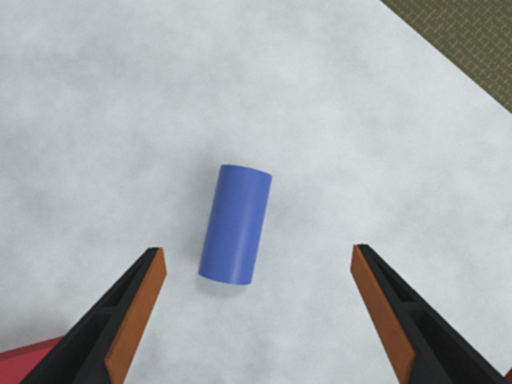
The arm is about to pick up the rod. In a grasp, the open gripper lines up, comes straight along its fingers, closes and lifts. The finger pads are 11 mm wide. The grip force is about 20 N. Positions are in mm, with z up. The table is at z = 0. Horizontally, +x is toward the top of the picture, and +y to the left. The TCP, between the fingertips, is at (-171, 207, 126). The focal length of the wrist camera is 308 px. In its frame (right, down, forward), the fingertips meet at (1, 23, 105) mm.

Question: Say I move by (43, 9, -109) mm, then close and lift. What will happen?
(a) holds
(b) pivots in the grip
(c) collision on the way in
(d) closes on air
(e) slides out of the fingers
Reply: a

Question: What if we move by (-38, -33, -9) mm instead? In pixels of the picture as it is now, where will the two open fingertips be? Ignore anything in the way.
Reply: (263, 366) and (441, 363)

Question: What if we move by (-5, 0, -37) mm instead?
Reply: (189, 261) and (326, 258)
